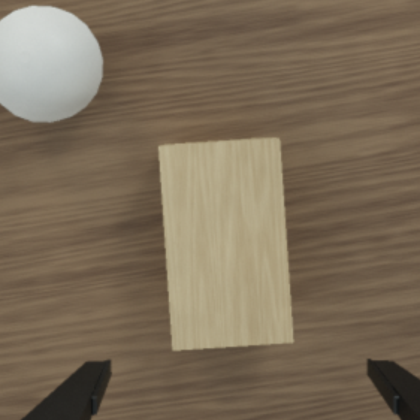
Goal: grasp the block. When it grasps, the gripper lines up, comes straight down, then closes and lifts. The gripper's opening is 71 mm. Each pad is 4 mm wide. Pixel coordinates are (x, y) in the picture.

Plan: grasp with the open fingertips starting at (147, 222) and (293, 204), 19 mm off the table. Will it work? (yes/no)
yes
